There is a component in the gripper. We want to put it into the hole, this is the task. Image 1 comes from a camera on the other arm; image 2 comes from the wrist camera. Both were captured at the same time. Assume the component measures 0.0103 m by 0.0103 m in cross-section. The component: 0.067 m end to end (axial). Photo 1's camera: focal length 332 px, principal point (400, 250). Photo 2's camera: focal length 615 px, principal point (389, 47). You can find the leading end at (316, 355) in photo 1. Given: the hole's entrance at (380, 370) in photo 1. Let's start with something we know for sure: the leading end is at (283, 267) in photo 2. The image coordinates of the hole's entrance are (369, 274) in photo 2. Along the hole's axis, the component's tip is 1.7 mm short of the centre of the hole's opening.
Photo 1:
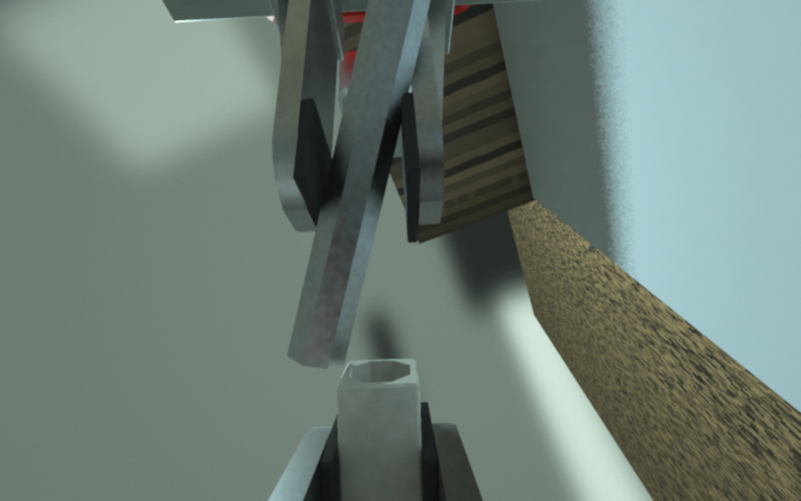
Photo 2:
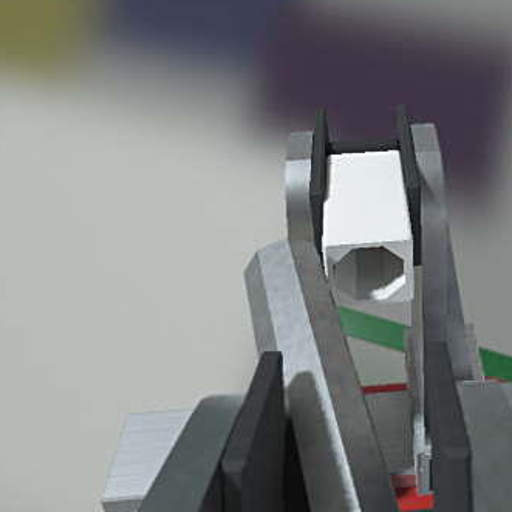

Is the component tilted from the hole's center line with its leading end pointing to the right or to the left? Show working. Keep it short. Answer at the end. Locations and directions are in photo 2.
Leading end at (283, 267)
30 mm back along its center line: (338, 488)
If it were straight, that would be at (256, 498)
The difference has a component of 81.3 px to the right
At about 10.12 px/mm, that's 81.3 / 10.12 = 8.0 mm
Its back end leans asin(8.0 / 30) = 15° that way, so its leading end points to the left
=> left
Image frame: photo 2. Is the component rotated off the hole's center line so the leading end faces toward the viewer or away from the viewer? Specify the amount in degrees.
toward, 1 degree
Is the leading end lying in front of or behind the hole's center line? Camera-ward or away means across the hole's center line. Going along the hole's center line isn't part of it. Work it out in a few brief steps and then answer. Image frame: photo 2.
Photo 2: leading end at (283, 267), hole at (369, 274)
Photo 1: leading end at (316, 355), hole at (380, 370)
Let g be the gap along the axis, d the offset away from photo 2's camera, and s the offset to the right in photo 2
s ≈ -12.5 mm
In photo 2 it looks -1.7 mm out along the axis: 0.72 g + 0.69 d + 0.06 s = -1.7
In photo 1 it looks 3.2 mm out along the axis: 0.95 g - 0.32 d - 0.06 s = 3.2
Solving: g = 1.6 mm, d = -3.0 mm
=> in front
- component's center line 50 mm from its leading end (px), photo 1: (378, 91)
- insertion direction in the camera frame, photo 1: [0.03, 1.00, -0.01]
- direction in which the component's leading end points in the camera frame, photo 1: [-0.23, 0.97, 0.04]
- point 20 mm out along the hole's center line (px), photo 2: (375, 403)
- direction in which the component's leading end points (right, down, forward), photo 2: [-0.33, -0.45, 0.83]
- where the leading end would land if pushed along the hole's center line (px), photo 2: (284, 258)
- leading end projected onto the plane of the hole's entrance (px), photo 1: (317, 364)
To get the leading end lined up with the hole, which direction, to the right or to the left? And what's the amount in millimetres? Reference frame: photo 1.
right, 11.2 mm
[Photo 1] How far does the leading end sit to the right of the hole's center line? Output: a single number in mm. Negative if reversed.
-11.2
